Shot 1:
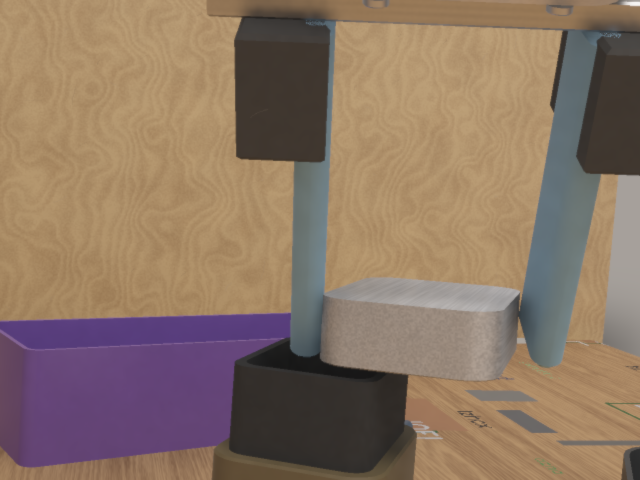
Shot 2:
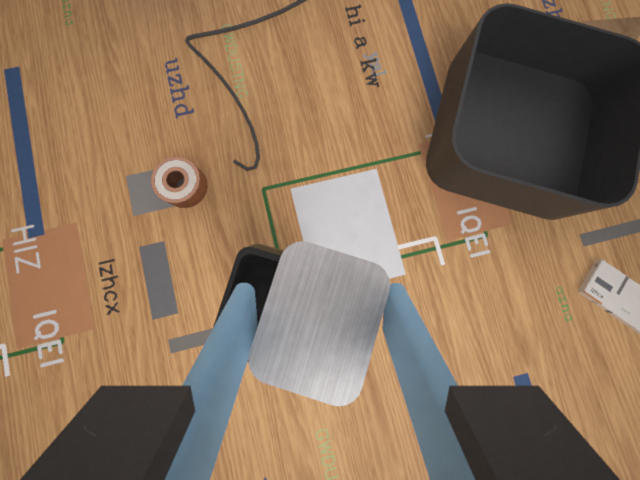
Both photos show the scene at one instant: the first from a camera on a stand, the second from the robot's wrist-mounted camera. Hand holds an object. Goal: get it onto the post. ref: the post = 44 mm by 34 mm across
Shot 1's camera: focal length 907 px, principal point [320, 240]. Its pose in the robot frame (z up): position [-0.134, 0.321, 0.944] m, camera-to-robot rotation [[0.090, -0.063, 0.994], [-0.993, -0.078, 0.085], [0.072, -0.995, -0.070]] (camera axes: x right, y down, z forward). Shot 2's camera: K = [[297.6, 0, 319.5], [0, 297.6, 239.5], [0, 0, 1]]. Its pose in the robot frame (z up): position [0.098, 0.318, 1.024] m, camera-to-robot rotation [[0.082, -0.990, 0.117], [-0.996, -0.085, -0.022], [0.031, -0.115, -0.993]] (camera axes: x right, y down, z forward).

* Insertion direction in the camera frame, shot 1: [-0.07, 0.99, 0.07]
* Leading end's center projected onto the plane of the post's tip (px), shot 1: [422, 366]
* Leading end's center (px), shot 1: [423, 353]

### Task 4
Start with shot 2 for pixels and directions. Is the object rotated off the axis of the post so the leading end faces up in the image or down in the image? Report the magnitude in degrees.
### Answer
0°
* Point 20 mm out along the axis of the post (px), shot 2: [254, 313]
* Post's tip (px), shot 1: [327, 357]

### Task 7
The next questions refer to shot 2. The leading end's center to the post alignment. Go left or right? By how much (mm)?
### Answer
22.8 mm left

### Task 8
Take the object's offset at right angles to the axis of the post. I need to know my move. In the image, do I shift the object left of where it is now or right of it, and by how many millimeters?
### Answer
Left of it, 22.8 mm
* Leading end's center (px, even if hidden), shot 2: [319, 315]
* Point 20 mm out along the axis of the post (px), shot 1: [333, 275]

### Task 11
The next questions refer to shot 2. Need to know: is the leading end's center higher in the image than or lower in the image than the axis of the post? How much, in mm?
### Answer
2.9 mm lower

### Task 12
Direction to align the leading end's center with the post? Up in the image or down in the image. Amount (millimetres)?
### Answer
2.9 mm up
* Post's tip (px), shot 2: [263, 307]
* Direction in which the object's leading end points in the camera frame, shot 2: [-0.01, 0.11, 0.99]
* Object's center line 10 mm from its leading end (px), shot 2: [320, 319]

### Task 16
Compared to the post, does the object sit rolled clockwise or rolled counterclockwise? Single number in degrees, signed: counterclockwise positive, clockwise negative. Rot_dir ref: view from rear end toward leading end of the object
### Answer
-1
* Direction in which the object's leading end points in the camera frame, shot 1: [-0.05, 1.00, 0.07]
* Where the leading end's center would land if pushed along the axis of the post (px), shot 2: [319, 314]

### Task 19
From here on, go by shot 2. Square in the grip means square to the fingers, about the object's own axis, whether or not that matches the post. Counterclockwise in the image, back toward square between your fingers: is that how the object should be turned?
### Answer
Yes

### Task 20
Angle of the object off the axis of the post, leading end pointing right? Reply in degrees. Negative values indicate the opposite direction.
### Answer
1
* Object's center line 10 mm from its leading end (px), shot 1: [426, 312]

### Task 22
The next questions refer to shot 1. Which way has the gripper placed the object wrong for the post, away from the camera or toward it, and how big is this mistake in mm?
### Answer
Toward the camera, 1.4 mm.
